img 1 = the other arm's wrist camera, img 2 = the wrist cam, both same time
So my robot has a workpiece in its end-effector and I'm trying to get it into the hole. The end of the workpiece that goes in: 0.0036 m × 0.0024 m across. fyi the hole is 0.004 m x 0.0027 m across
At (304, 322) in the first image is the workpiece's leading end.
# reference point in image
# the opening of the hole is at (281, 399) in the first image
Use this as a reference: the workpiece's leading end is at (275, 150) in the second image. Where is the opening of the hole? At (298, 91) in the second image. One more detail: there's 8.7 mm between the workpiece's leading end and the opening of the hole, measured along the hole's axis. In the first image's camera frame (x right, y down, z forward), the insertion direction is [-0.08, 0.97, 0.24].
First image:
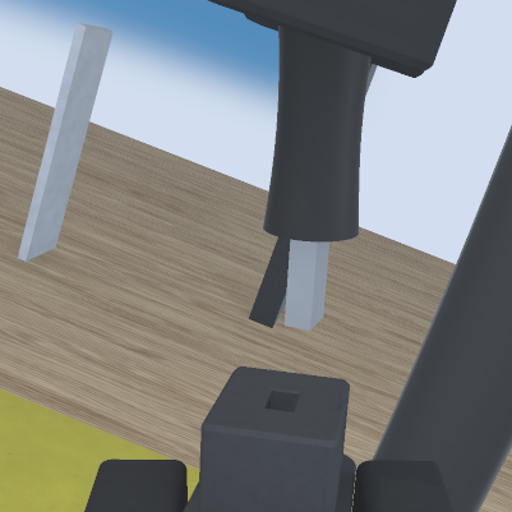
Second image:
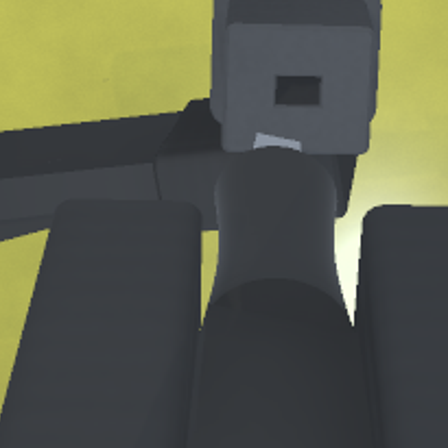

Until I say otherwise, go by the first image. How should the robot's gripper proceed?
Turn the workpiece 11 degrees counterclockwise, as seen from its rear end. Move the workpiece 1.5 mm left and 2.2 mm away from the camera. Then guide it straight in.
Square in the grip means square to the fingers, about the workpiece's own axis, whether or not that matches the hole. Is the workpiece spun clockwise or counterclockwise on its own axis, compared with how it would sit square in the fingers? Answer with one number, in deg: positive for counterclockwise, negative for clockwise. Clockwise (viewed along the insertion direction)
-11
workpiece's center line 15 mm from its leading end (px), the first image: (317, 152)
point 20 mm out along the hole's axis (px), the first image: (297, 191)
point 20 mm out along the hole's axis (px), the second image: (304, 192)
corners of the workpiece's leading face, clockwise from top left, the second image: (257, 132), (300, 141), (293, 167), (250, 158)
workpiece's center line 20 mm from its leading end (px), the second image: (277, 278)
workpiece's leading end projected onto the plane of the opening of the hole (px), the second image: (275, 109)
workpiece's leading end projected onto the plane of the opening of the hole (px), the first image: (296, 411)
